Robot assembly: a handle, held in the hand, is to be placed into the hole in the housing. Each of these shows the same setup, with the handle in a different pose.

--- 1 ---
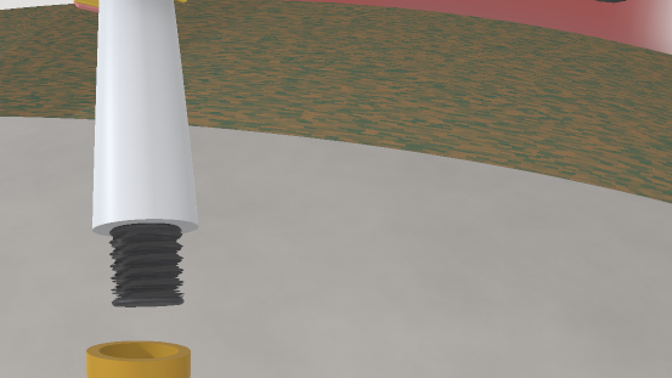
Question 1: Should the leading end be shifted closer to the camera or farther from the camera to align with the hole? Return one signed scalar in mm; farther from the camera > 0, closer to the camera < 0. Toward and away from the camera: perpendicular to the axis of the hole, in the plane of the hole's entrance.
-1

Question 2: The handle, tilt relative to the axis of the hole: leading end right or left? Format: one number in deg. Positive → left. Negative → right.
-2

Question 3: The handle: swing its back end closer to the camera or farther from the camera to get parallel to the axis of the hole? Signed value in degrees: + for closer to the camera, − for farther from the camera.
+11

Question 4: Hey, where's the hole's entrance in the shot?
[138, 350]

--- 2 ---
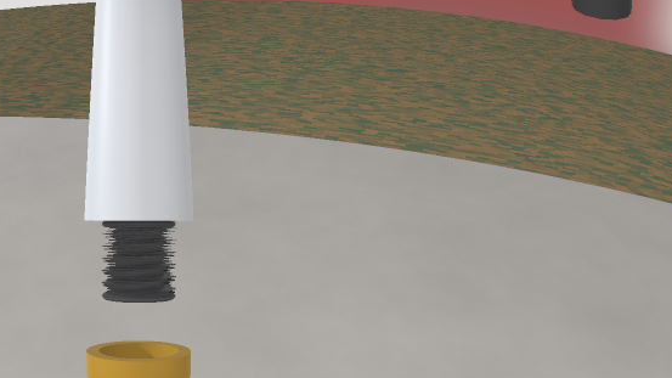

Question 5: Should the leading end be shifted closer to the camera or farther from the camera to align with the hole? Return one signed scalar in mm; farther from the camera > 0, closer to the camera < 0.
0

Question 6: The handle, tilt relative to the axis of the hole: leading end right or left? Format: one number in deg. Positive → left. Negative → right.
0

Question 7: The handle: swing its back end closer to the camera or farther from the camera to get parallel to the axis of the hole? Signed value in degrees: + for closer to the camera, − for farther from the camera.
0

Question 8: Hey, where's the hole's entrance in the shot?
[138, 350]

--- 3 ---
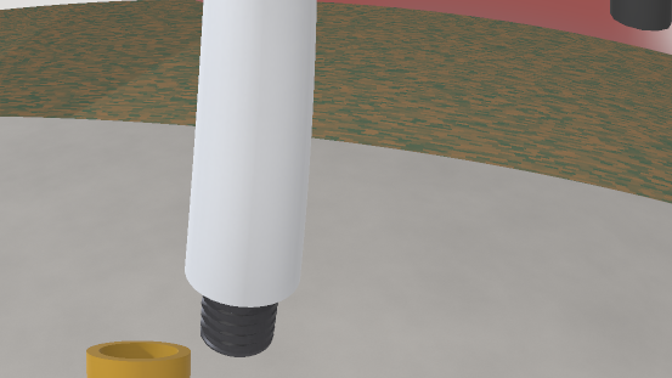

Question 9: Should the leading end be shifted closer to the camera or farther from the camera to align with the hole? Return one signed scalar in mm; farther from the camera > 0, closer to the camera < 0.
0

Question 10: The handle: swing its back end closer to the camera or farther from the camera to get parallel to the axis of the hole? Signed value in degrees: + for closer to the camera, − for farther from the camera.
-31

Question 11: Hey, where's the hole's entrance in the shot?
[138, 350]

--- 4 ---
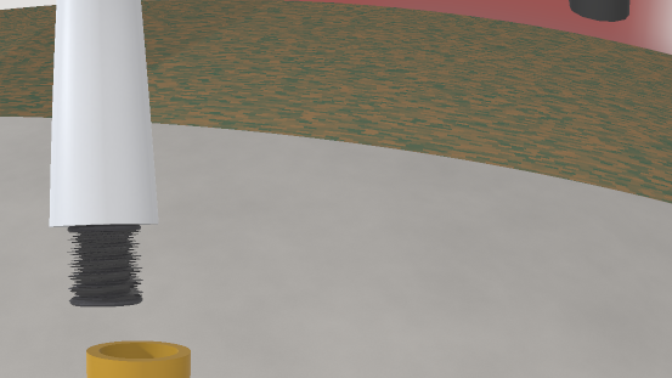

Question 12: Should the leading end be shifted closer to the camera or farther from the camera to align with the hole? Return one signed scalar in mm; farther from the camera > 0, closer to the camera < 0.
+1

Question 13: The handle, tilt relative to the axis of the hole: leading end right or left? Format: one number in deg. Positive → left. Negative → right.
-2

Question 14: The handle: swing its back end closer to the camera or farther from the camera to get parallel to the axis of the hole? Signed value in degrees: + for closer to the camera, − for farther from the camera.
+1

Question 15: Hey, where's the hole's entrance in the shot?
[138, 350]

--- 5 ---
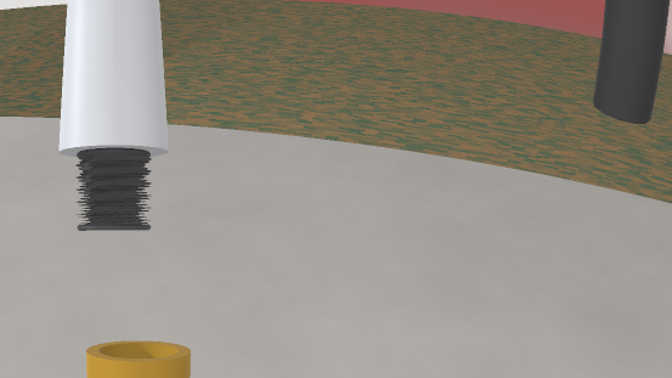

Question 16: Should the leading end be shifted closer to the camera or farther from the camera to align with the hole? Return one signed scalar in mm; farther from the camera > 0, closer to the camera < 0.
+1

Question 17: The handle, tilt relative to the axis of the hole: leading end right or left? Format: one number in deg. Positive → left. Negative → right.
0

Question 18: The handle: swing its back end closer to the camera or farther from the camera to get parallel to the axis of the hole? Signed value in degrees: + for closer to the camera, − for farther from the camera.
+1

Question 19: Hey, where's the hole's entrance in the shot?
[138, 350]

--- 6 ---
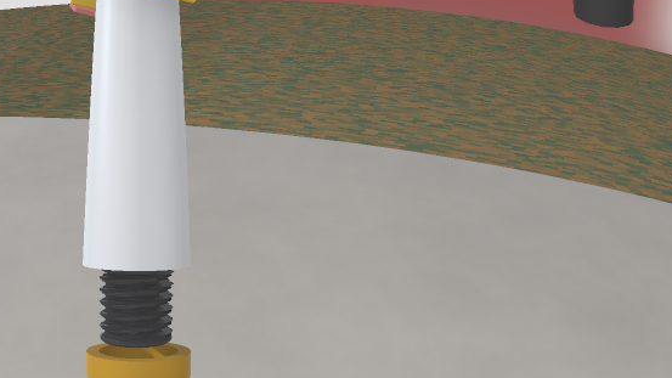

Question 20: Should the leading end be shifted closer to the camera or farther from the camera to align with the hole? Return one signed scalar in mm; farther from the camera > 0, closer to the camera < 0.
-2

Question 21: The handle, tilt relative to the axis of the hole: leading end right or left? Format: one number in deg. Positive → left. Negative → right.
0

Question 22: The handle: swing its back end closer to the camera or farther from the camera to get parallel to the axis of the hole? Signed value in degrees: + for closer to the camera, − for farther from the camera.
-3

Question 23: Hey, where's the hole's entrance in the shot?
[138, 350]

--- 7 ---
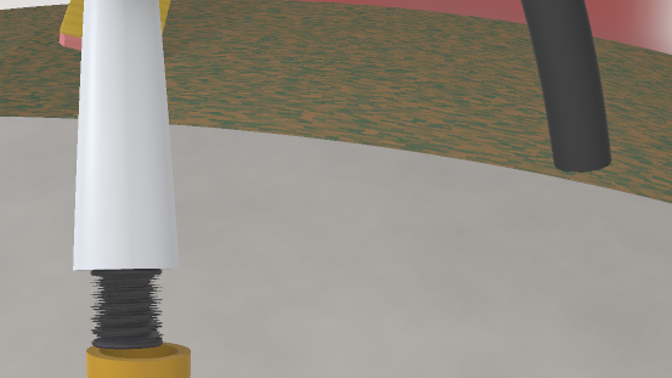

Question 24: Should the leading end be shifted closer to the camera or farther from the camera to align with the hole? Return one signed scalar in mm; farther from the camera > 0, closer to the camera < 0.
-2

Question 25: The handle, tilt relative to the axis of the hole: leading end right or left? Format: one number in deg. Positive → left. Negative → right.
-1

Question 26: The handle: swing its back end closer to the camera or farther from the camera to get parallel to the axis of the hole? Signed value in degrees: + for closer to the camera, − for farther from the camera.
+5

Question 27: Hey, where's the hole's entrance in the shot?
[138, 350]

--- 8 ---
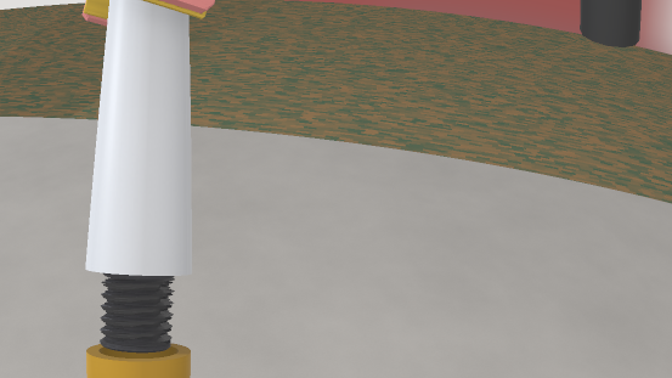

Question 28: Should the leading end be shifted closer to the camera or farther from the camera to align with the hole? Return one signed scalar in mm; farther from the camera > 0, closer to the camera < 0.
-3

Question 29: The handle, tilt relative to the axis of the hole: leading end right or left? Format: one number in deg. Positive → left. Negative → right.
+2

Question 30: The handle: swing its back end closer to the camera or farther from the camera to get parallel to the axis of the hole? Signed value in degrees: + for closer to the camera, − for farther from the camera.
0

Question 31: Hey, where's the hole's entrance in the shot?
[138, 350]
